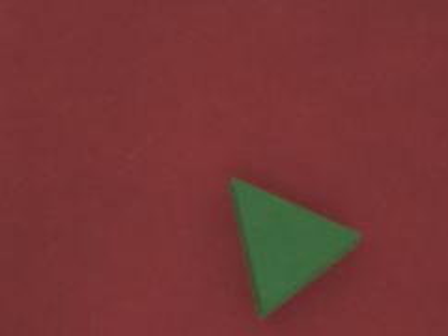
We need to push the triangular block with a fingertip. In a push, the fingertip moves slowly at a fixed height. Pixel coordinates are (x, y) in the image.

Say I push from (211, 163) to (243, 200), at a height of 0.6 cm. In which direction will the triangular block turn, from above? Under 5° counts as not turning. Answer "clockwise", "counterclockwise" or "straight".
straight
